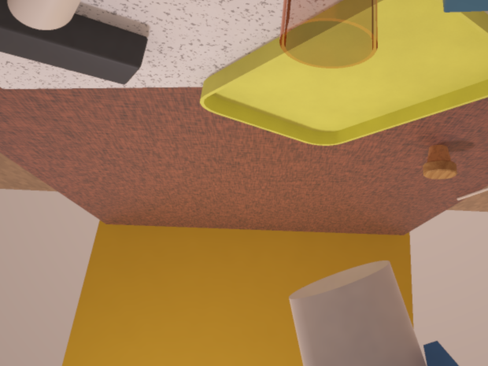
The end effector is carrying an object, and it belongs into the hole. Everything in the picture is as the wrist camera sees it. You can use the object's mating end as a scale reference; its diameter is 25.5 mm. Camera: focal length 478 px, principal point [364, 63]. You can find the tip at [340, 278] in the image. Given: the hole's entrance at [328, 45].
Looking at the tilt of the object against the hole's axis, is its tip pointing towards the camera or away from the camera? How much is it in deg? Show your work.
If it were straight, the object would be seen about 86° from end-on
It's seen about 97° from end-on
Its rear end leans 97 - 86 = 11° away from the camera, so its tip points towards the camera
=> towards, 11°
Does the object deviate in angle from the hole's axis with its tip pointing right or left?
left
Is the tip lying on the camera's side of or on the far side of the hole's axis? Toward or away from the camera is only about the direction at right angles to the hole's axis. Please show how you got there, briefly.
Tip at [340, 278], hole at [328, 45]
Gap along the axis ≈ 61.8 mm
Pushed straight in, it lands at [345, 43]
Its miss has a component of 2.7 px towards the camera
Scale that way ≈ 1.78 px/mm
Offset = 2.7 / 1.78 = 1.5 mm
=> camera's side
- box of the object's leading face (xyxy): [289, 260, 389, 299]
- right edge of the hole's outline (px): [373, 47]
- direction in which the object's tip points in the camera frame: [-0.30, -0.92, 0.26]
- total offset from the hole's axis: 5.1 mm
